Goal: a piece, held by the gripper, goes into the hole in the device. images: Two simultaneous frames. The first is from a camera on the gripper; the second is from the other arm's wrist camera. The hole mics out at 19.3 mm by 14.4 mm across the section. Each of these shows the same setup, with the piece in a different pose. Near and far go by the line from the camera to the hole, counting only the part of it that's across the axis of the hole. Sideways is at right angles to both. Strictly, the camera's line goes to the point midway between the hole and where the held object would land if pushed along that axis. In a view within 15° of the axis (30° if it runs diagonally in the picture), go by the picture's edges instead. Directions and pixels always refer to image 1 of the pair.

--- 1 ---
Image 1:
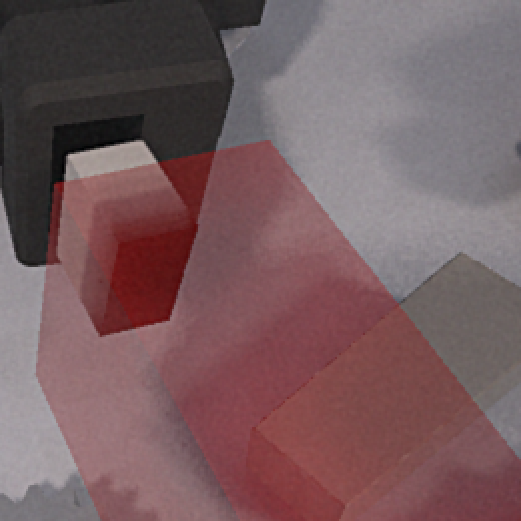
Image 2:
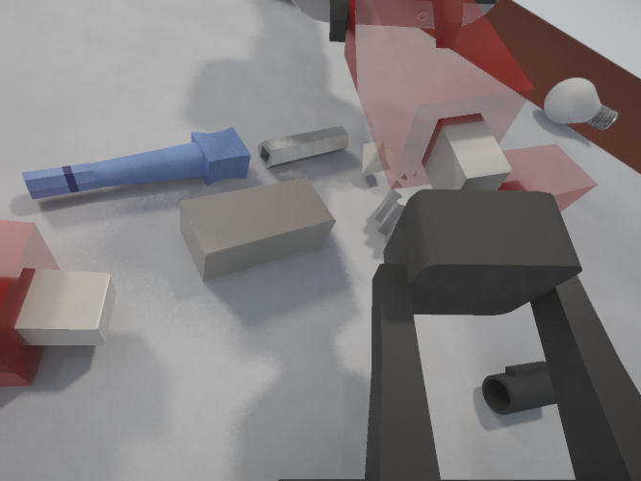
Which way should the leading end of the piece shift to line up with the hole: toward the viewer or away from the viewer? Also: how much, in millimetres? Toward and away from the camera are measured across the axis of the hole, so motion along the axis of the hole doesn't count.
2 mm away
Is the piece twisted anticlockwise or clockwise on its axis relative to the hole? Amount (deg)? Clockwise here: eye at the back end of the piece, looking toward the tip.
3° clockwise
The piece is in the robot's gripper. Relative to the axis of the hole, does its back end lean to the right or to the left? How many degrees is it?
9° right
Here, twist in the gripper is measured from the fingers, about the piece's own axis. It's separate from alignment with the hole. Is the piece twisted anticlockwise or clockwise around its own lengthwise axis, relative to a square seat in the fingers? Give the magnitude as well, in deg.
0°

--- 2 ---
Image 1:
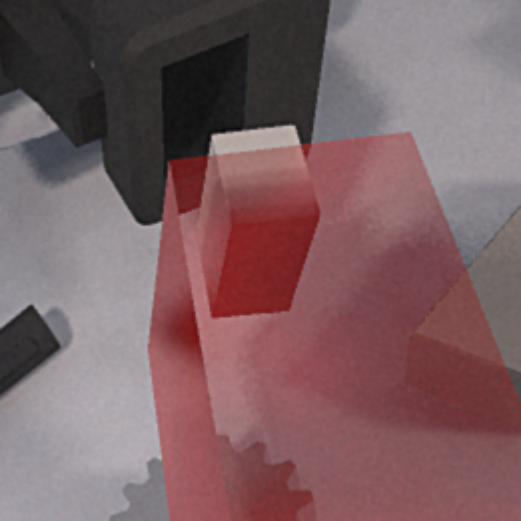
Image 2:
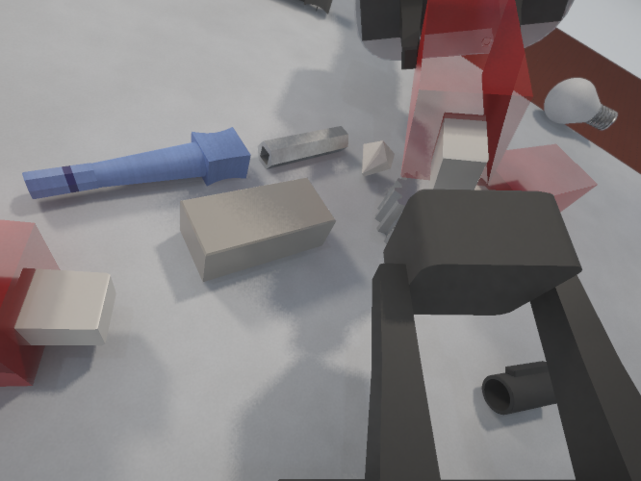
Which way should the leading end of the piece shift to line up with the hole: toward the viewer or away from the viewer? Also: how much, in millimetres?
3 mm toward
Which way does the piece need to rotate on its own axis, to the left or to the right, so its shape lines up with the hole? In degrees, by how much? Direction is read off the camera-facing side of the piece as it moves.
7° left
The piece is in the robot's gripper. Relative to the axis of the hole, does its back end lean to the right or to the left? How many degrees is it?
14° left
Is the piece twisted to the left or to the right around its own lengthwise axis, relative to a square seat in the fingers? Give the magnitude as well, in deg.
7° left
